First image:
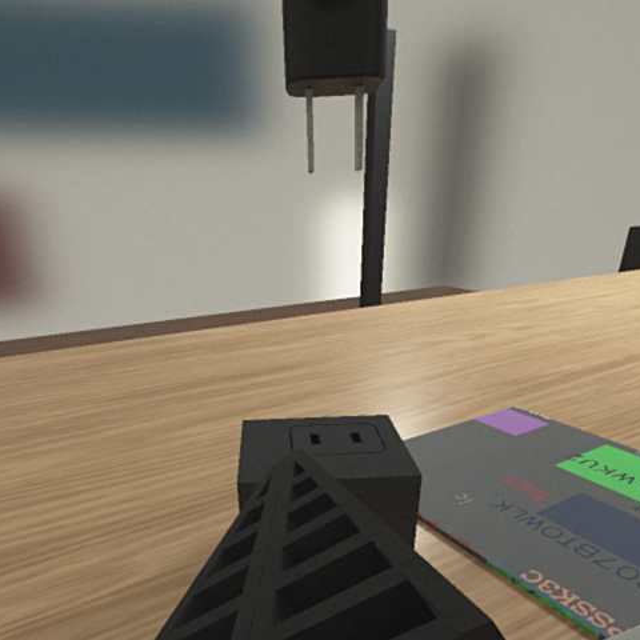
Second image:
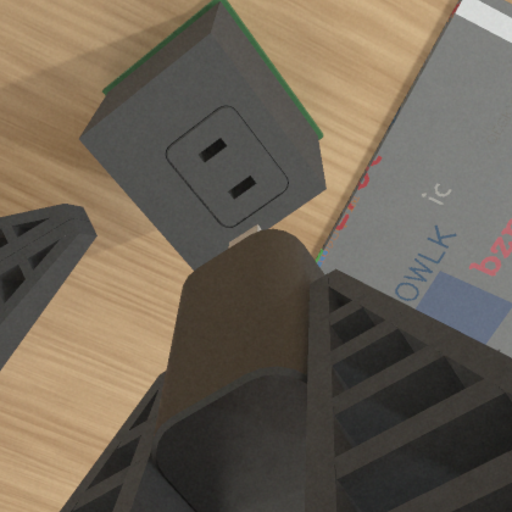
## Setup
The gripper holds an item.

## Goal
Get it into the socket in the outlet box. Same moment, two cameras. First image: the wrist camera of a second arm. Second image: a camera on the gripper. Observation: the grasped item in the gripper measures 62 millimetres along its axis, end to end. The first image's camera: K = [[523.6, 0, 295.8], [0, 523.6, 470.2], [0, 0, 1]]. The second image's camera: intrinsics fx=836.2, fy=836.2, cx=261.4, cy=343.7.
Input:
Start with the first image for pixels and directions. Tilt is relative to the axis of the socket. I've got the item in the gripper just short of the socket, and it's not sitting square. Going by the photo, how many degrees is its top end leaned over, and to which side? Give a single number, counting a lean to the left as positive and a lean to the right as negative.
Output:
2°
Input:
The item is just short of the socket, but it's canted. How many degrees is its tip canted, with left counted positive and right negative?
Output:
-2°
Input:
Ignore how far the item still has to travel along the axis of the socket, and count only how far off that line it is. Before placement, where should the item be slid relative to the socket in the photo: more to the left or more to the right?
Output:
It should be slid more to the right.
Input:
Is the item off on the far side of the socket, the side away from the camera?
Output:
Yes
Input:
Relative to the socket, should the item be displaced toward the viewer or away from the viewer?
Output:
Toward the viewer
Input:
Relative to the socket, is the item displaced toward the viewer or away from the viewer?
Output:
Away from the viewer
